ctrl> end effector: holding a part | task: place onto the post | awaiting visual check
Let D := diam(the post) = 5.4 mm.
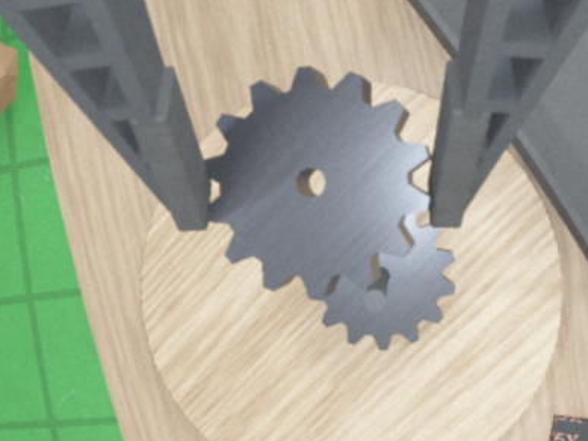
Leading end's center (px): (323, 182)
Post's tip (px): (374, 300)
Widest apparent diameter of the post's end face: 22 px
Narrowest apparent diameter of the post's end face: 22 px
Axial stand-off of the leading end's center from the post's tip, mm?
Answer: Unclear when looking along the axis: probably 12 to 30 mm. A look from the side would help.
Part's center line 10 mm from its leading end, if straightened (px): (317, 181)
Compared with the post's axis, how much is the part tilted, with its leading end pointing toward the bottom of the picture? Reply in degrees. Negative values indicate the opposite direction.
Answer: -1
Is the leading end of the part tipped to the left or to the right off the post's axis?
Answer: Right
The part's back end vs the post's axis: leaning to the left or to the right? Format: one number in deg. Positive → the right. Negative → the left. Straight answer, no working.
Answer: -7
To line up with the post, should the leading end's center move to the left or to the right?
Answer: Right
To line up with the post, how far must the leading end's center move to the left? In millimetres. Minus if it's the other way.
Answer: -11
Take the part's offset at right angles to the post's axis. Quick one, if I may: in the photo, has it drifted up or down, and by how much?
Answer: Up, 29 mm
